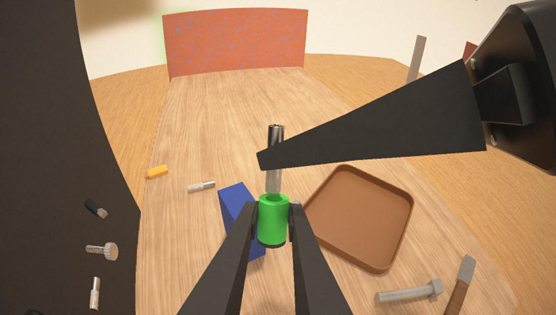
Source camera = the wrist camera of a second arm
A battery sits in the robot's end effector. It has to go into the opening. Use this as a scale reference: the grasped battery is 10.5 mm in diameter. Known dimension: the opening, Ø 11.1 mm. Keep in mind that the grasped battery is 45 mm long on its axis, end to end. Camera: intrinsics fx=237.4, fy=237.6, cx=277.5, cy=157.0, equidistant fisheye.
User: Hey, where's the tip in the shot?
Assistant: (272, 191)
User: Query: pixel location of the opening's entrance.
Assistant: (274, 198)
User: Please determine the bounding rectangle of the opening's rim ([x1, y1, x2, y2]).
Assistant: [265, 195, 282, 201]
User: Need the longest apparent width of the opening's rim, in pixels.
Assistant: 17 px
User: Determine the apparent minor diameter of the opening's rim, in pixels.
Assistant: 7 px
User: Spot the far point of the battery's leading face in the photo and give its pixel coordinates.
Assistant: (273, 188)
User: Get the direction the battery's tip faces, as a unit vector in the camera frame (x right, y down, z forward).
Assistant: [-0.06, 0.97, 0.23]
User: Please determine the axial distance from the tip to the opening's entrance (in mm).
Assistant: 3 mm
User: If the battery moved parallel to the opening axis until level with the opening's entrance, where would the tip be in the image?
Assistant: (272, 195)
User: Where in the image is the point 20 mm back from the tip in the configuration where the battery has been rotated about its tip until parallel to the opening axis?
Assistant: (274, 162)
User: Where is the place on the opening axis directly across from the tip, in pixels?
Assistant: (274, 194)
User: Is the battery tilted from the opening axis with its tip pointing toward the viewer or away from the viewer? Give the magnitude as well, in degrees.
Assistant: 0.0°
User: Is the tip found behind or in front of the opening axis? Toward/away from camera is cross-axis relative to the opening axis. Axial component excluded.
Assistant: behind
